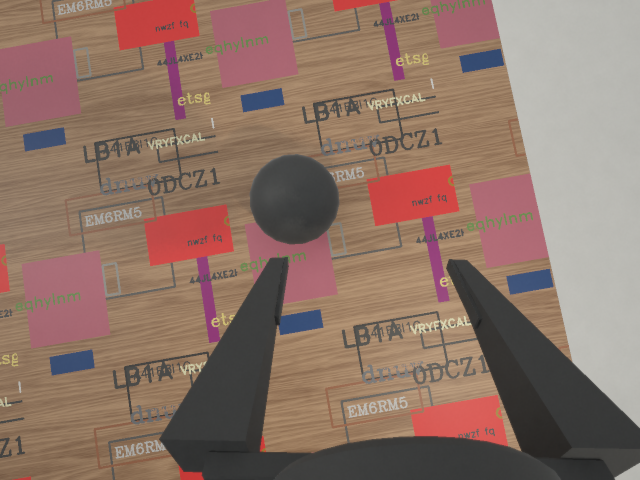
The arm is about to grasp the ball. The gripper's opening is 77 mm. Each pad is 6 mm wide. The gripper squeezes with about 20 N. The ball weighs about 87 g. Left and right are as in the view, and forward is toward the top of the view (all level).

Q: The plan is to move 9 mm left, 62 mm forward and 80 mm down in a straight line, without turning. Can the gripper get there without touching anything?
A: No
